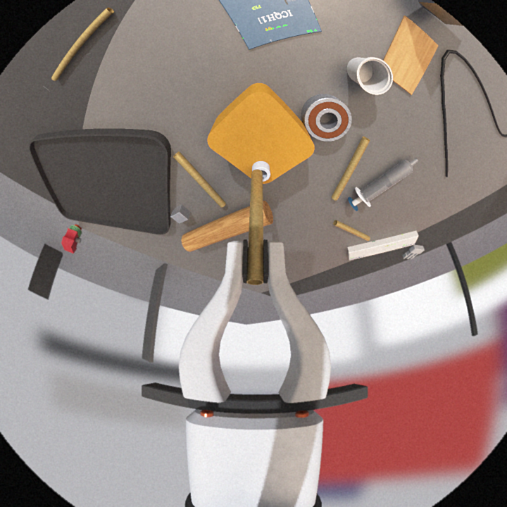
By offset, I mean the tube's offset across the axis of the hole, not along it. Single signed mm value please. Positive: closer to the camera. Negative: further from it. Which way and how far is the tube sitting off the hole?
2.4
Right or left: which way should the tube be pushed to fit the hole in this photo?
It should be pushed to the right.
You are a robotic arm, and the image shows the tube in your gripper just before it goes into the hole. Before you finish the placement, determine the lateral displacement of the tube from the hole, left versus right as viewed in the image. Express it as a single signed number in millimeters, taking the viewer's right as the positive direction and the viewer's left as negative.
-2.8 mm
